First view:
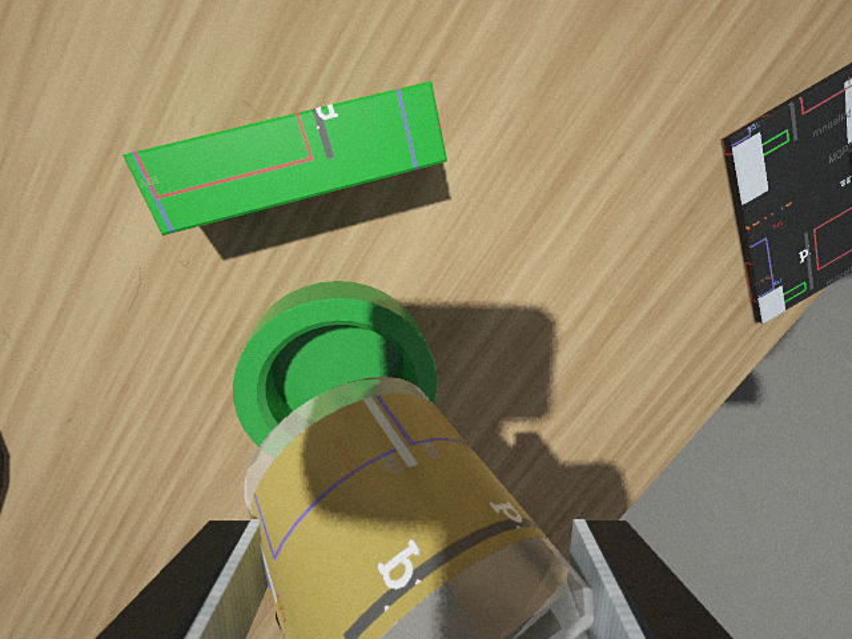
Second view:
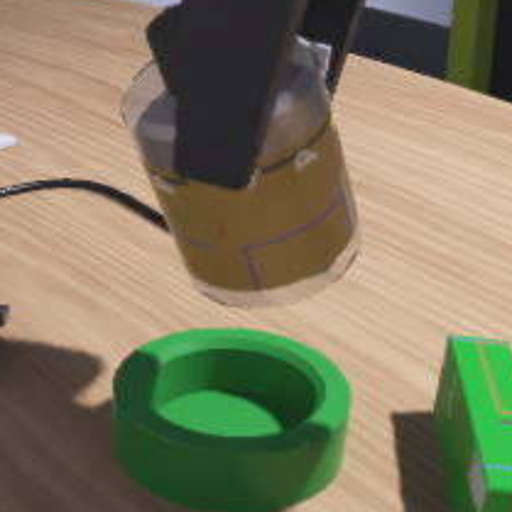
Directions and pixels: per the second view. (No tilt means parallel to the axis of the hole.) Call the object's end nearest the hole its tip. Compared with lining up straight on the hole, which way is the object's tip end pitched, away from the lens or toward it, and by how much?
Away from the lens, 18°

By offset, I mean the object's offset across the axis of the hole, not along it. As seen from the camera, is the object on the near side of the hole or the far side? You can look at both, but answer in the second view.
near

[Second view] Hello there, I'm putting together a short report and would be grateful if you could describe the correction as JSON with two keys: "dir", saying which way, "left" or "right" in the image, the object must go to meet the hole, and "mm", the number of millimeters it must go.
{"dir": "left", "mm": 8}

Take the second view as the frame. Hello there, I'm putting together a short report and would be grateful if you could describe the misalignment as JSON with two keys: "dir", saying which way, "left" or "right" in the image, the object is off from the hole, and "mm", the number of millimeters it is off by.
{"dir": "right", "mm": 8}

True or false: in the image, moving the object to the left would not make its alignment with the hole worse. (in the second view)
True

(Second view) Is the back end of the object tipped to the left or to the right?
left

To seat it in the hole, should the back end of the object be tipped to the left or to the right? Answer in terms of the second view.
right

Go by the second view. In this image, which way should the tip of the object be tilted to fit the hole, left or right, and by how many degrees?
Left, 16 degrees
